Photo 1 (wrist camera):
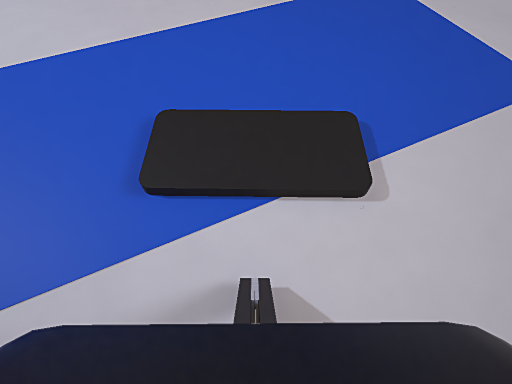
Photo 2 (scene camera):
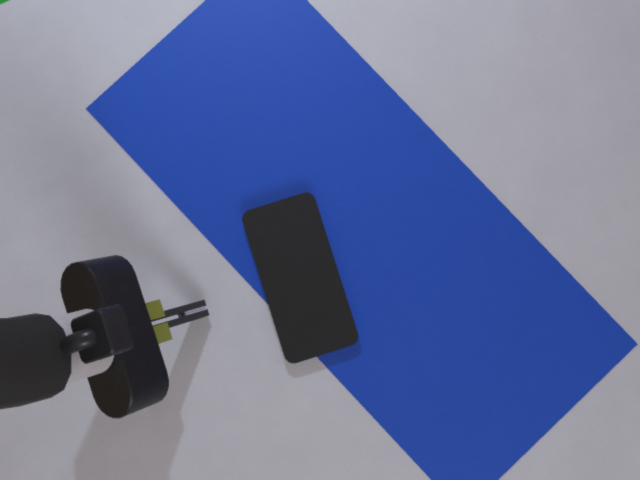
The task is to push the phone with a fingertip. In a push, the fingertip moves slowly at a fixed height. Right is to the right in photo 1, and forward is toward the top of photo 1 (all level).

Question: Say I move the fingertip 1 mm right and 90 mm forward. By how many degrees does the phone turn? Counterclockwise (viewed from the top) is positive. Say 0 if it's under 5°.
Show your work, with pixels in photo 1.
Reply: The push goes from [254, 287] to [256, 159].
In photo 1, it goes mostly up.
The center of mass is at [255, 150].
The push's line passes through the center of mass.
Pushing up, through the center of mass, slides it with almost no turn.
Answer: 0

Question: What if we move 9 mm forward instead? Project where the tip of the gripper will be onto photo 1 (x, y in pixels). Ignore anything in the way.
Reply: [254, 271]

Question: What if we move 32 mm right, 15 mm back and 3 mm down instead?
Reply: [316, 318]
